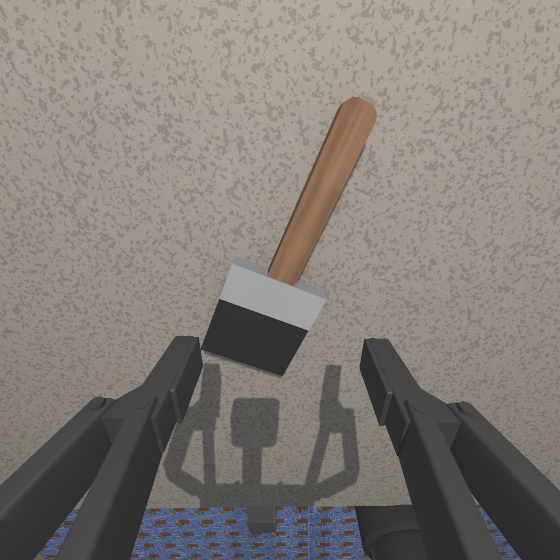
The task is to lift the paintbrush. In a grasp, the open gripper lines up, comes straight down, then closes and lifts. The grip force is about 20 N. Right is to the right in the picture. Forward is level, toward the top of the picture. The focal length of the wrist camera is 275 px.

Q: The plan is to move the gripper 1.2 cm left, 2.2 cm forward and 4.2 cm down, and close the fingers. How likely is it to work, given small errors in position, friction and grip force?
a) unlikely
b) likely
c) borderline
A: a

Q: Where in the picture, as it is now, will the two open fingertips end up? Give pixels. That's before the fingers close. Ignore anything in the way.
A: [195, 273] and [327, 274]

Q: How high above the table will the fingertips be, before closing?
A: 2.0 cm
